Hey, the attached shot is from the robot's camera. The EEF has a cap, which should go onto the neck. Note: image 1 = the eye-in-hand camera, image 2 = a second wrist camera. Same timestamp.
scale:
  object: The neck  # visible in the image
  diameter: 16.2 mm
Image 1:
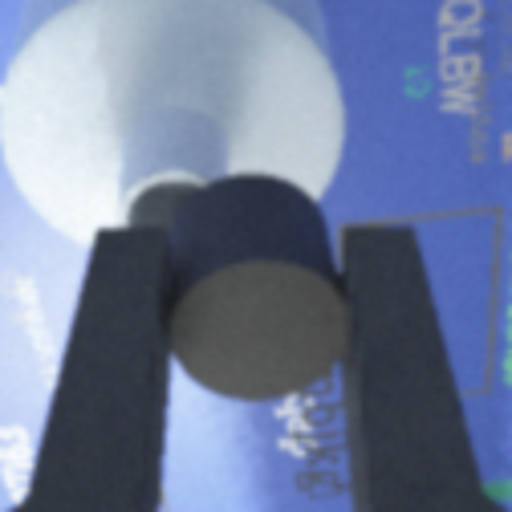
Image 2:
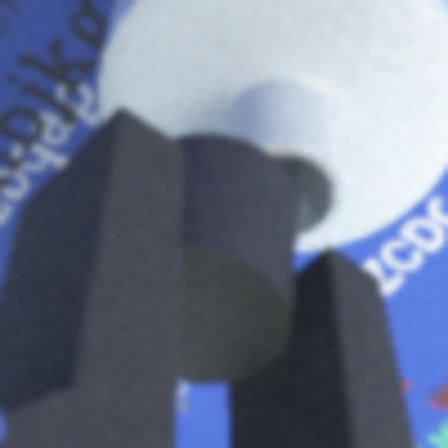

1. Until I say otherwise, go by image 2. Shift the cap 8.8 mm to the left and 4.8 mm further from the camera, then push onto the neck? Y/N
No. That move goes the wrong way. Tilt the cap's tail end 4° to the right and 3° nearer to the camera, pivoting on its leading end. Shift the cap 8.8 mm to the right and 4.8 mm further from the camera. Then slide it straight on.
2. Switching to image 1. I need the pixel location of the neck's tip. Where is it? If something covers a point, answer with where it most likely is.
(175, 218)
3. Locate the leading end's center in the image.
(249, 240)
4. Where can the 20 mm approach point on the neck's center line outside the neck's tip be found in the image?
(175, 317)
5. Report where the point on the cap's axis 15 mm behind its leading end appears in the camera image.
(257, 309)
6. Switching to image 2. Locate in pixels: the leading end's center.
(212, 201)
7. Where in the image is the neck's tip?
(283, 196)
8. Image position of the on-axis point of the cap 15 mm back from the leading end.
(198, 288)
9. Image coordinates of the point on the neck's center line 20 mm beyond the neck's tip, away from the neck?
(284, 300)
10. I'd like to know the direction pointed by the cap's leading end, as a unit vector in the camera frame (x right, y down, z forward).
[0.08, -0.64, 0.76]
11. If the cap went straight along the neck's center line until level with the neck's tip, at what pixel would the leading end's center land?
(214, 164)
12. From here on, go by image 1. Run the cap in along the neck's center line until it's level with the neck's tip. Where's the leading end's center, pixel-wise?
(246, 204)
